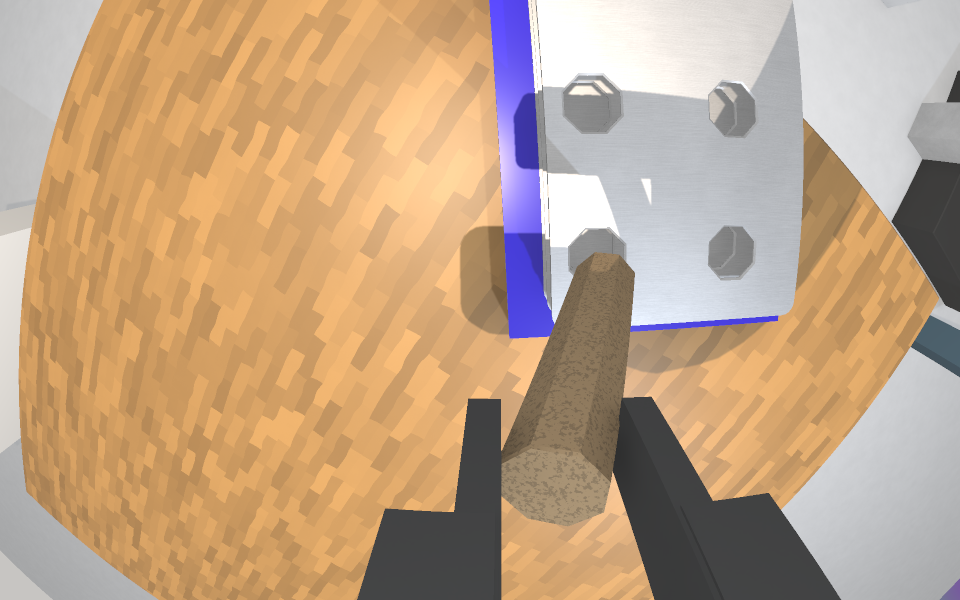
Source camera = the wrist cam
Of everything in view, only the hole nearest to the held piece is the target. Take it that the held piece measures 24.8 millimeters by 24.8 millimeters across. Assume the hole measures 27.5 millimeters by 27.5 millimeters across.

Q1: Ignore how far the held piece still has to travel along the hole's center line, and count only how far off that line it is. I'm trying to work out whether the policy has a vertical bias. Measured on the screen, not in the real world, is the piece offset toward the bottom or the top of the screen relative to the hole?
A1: Bottom
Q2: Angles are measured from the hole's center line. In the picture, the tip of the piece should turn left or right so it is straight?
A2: left
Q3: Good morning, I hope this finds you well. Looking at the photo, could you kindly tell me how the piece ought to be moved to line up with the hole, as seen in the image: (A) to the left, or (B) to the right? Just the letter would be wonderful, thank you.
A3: B
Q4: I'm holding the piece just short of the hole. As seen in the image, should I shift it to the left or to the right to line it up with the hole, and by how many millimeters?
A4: To the right, 3 mm
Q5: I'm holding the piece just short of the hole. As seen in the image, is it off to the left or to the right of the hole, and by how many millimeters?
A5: To the left, 3 mm
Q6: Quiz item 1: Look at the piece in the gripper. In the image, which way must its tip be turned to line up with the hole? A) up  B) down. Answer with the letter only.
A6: B
